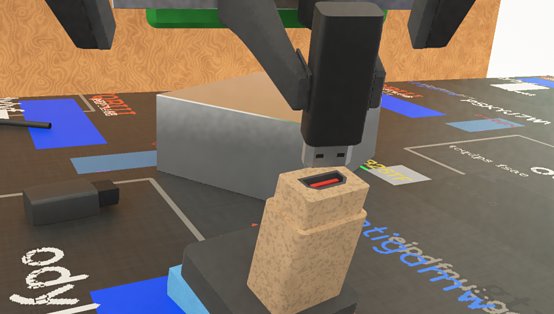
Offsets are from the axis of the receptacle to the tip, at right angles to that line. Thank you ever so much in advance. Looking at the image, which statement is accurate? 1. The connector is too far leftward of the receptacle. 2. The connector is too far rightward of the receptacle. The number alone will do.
1
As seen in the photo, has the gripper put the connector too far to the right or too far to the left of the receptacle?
It has put it too far to the left.
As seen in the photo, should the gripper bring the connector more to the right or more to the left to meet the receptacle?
It should bring it more to the right.
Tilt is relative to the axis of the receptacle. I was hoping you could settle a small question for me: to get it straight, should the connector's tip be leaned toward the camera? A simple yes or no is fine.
Yes
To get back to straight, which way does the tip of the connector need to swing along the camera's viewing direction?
Toward the camera
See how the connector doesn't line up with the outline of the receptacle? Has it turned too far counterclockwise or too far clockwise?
clockwise
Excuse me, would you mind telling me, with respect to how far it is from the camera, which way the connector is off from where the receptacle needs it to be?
Too near the camera
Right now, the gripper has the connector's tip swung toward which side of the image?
Right
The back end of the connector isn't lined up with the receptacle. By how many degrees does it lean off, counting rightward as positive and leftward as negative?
-6.1°
